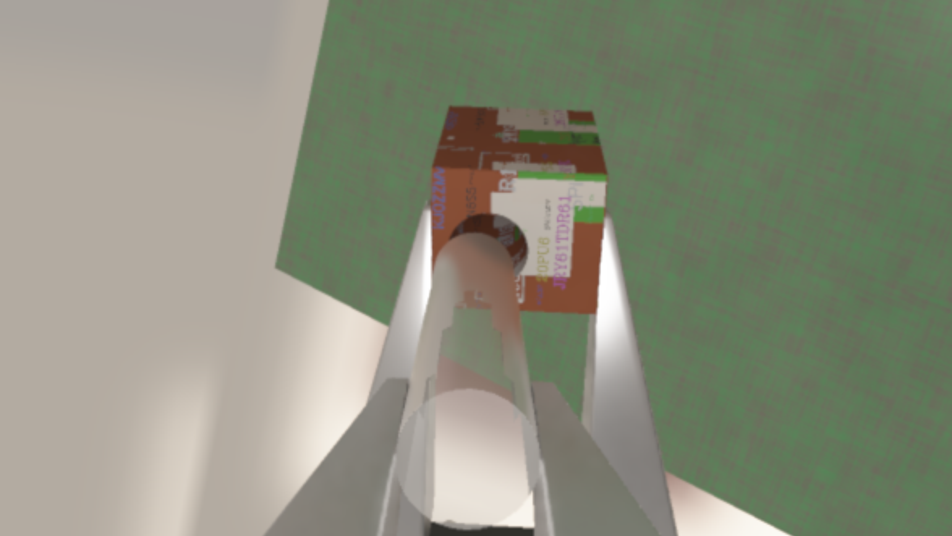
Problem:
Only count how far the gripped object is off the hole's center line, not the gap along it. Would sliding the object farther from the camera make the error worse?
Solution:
Yes
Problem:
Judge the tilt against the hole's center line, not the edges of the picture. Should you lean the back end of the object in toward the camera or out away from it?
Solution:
away
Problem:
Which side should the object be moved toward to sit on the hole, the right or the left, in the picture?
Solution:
right
